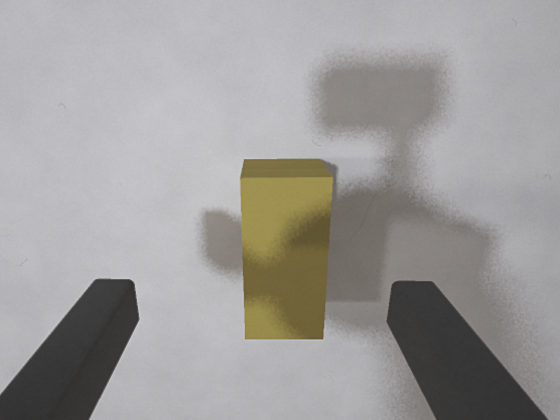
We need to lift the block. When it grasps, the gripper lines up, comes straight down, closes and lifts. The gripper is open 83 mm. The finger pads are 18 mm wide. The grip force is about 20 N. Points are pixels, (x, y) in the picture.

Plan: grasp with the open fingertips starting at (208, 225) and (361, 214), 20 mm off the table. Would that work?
Yes
